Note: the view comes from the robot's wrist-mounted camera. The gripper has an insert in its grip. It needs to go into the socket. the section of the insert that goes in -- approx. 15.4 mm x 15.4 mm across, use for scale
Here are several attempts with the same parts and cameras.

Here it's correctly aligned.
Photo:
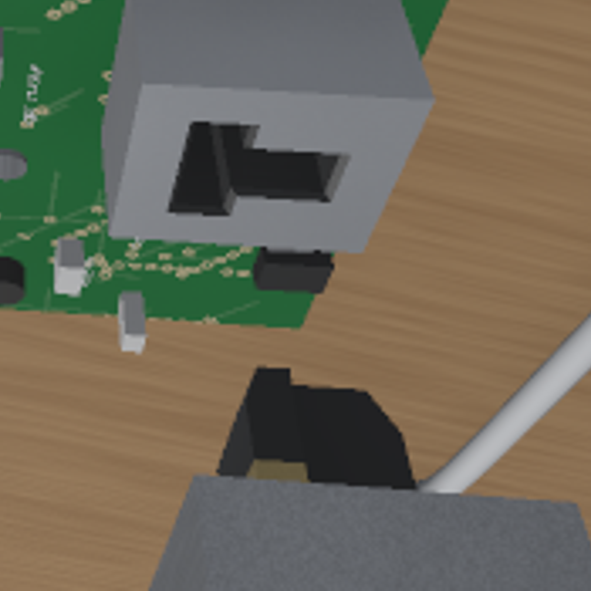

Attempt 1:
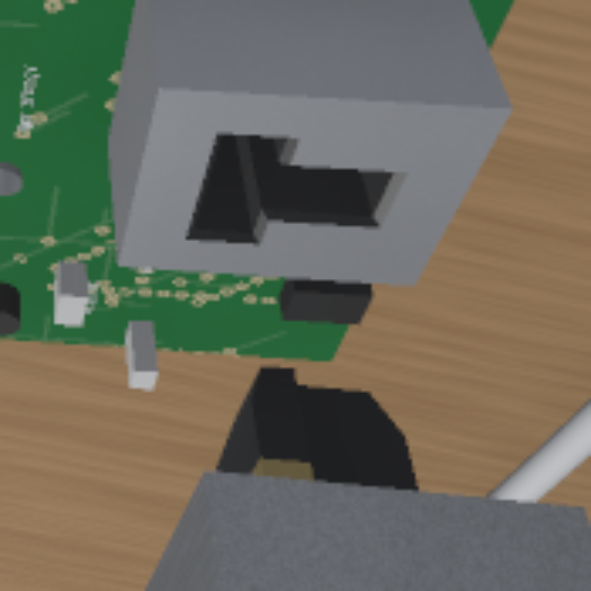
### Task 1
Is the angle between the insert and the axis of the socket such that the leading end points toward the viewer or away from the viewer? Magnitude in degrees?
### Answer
away, 0.4°
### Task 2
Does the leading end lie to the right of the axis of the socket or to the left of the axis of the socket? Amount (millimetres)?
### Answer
left, 3 mm

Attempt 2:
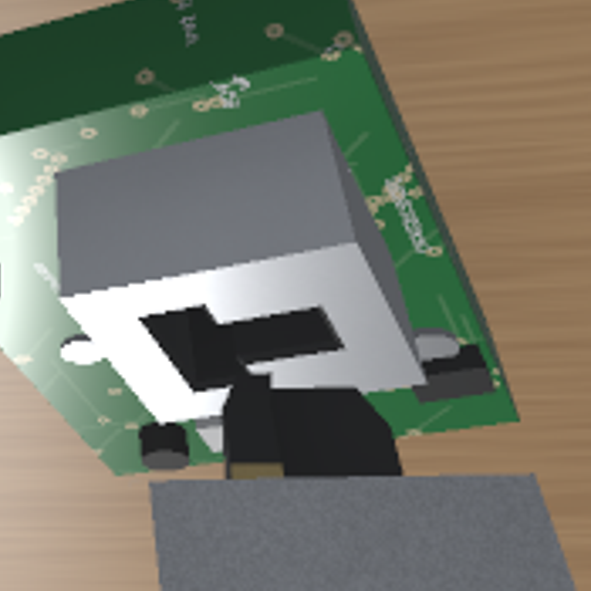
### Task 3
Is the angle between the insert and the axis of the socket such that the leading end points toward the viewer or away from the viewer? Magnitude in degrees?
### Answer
away, 2.0°
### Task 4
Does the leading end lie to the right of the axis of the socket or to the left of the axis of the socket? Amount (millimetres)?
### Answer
right, 4 mm

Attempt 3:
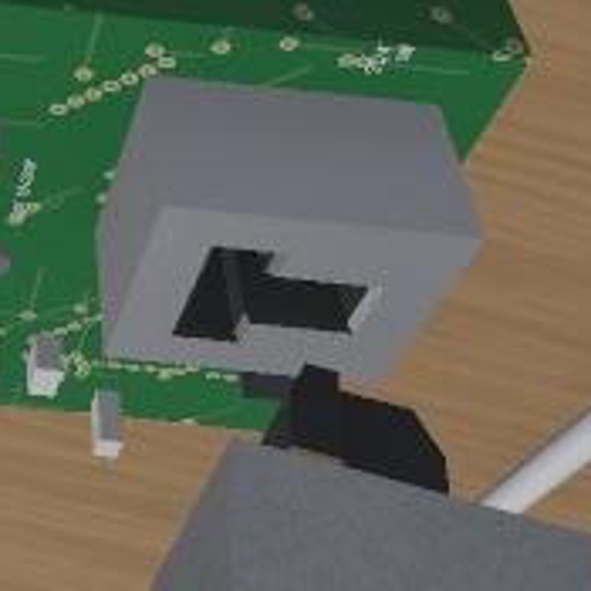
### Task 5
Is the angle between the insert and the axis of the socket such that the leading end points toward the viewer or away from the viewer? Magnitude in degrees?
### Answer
away, 4.5°
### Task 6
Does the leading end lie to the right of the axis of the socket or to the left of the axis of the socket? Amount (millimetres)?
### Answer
right, 4 mm

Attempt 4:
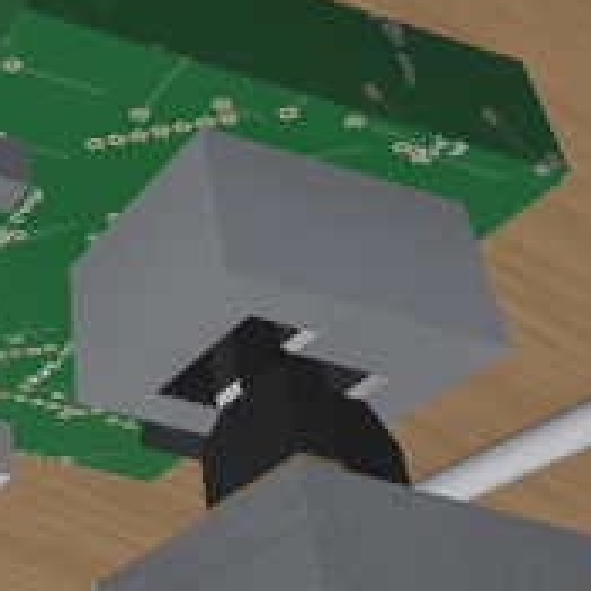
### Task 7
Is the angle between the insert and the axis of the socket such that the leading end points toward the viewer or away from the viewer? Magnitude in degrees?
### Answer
0.0°
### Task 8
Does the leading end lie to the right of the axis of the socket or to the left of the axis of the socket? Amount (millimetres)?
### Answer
right, 2 mm

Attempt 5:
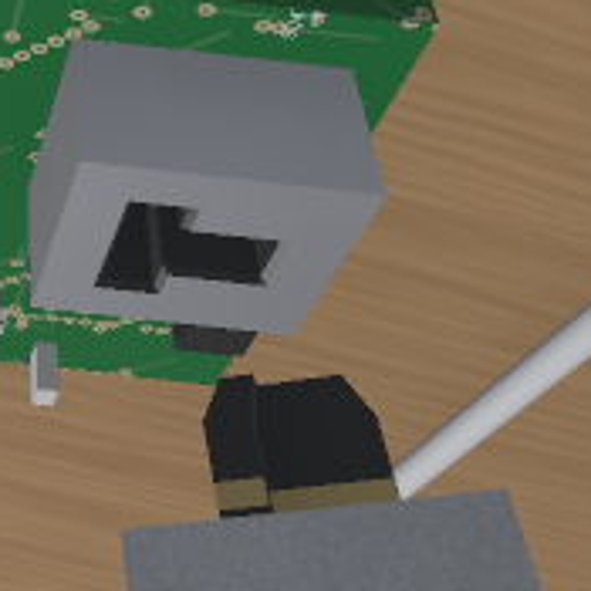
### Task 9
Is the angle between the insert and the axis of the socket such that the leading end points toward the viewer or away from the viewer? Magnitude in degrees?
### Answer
toward, 4.4°
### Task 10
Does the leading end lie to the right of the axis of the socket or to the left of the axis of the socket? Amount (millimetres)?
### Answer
right, 7 mm

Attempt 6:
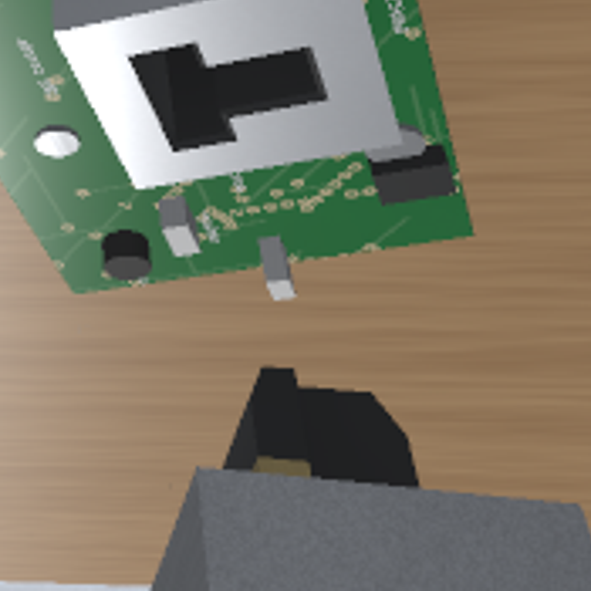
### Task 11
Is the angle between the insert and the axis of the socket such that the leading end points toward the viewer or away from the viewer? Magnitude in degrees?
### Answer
away, 1.2°
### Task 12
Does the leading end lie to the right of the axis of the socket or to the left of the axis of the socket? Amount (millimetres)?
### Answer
right, 1 mm

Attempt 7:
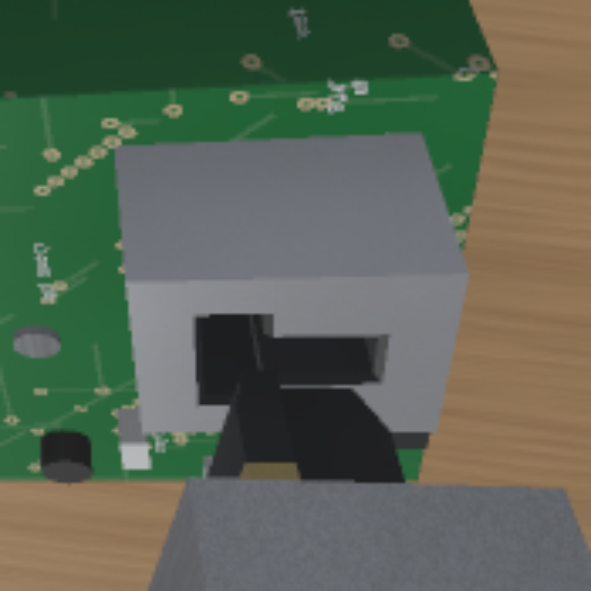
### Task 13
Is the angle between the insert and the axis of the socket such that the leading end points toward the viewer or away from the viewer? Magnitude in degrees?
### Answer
toward, 0.9°
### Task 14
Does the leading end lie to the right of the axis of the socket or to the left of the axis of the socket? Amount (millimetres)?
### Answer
left, 1 mm
